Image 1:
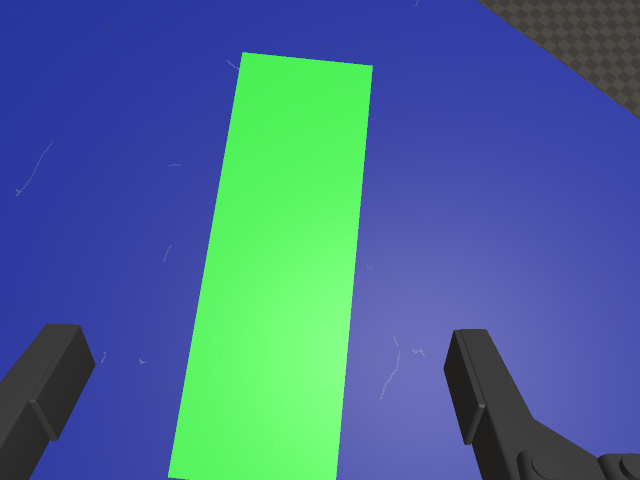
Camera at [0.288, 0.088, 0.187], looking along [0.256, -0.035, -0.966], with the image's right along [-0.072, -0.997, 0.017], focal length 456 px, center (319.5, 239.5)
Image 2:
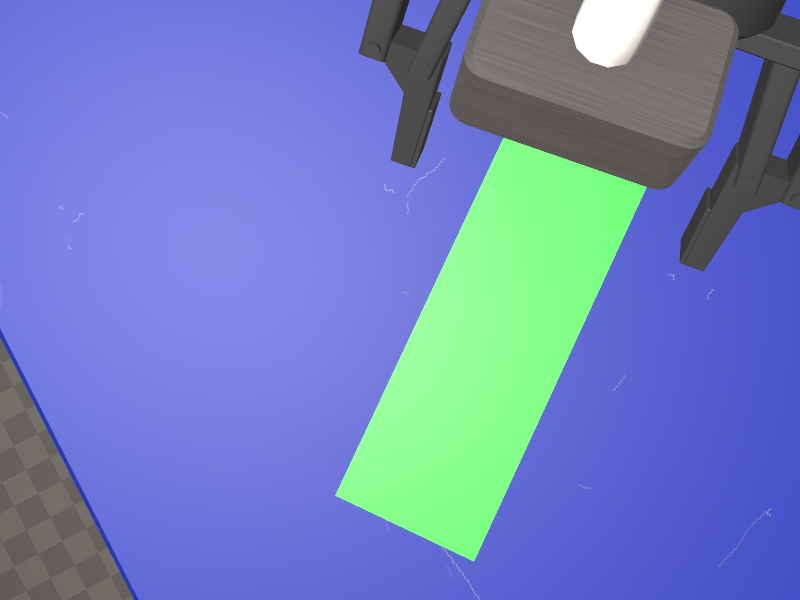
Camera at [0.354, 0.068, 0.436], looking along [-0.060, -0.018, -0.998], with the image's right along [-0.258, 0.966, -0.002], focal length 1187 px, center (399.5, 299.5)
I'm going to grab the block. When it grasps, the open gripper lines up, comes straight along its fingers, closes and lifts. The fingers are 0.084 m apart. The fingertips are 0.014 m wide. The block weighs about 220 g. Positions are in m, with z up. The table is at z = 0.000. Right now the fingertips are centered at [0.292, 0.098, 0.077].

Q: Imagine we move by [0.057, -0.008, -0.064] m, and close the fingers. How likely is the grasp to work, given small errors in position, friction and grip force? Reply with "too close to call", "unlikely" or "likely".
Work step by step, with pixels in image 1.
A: Open fingertips: [192, 204] and [401, 208]
Their height above the table: 0.013 m
Way in: clear.
The fingers overlap it by 0.036 m from their tips.
Width at the pads: 0.053 m
Once gripped, the pads press on it about 5° from head-on.
Weight: about 220 g
Center of mass: [285, 256]
The pads can hold that.
Answer: likely

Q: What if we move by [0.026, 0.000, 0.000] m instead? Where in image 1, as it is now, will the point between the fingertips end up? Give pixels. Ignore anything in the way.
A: [264, 239]

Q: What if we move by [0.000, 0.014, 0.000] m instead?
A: [209, 352]

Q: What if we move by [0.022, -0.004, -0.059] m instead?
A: [291, 290]

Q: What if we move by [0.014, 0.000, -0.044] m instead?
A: [279, 309]

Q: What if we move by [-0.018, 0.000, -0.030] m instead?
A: [281, 416]

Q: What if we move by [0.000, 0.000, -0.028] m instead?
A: [277, 349]
